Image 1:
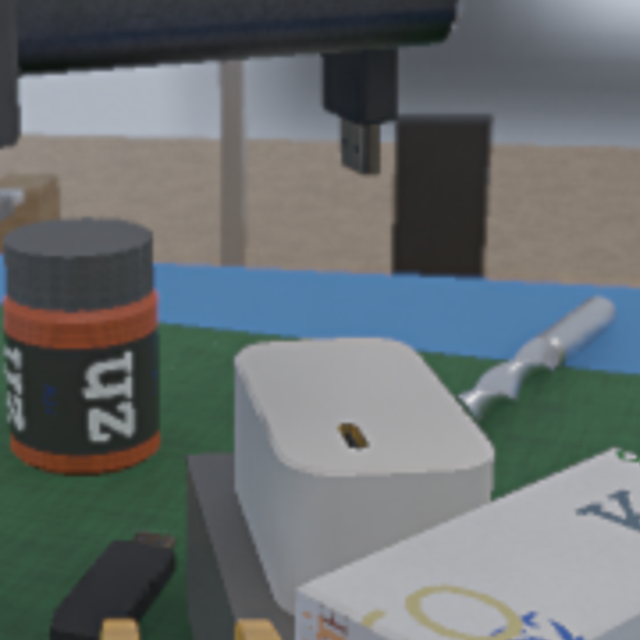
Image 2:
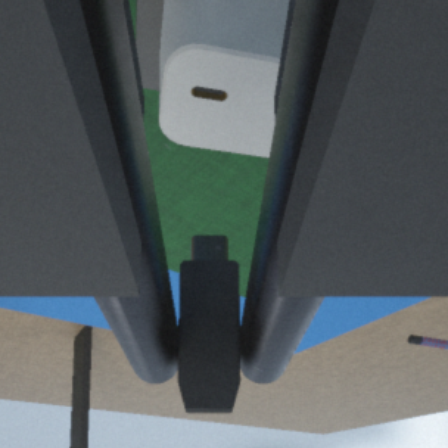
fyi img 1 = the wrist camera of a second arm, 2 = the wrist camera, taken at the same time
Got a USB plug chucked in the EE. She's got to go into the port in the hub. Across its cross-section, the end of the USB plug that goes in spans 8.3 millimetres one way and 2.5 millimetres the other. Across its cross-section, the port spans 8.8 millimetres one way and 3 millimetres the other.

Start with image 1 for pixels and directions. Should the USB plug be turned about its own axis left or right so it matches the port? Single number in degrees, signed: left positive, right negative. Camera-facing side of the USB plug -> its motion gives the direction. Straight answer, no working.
11
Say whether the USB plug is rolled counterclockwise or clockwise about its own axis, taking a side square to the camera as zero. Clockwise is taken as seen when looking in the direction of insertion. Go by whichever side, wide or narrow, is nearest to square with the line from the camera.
Counterclockwise
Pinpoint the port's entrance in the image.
(353, 436)
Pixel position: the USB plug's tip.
(360, 170)
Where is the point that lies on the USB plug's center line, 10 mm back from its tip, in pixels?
(358, 91)
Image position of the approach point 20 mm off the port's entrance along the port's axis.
(356, 294)
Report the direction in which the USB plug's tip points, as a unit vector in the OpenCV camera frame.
[0.09, 0.94, 0.33]
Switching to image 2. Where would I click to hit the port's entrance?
(209, 93)
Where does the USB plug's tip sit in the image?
(209, 237)
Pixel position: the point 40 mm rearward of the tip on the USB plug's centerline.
(209, 409)
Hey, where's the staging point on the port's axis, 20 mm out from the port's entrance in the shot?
(209, 170)
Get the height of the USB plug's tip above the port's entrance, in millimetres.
36.6 mm
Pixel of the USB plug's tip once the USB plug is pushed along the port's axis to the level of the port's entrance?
(209, 93)
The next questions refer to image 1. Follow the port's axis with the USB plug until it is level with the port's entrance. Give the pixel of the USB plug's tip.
(352, 435)
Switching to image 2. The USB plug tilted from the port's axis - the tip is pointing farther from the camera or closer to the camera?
Farther
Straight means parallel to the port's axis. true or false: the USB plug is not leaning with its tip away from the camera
false
